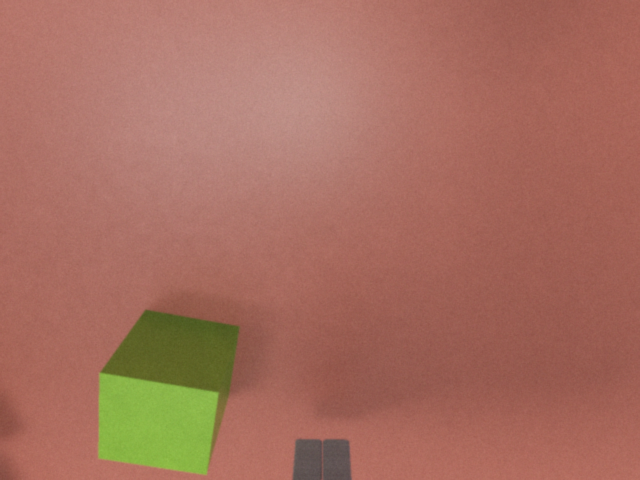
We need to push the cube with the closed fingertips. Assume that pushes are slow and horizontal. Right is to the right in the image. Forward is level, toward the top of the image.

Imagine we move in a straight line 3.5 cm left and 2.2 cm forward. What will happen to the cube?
It slides along with almost no turn.

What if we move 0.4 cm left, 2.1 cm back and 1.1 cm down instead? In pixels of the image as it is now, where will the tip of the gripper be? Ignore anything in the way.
(310, 464)
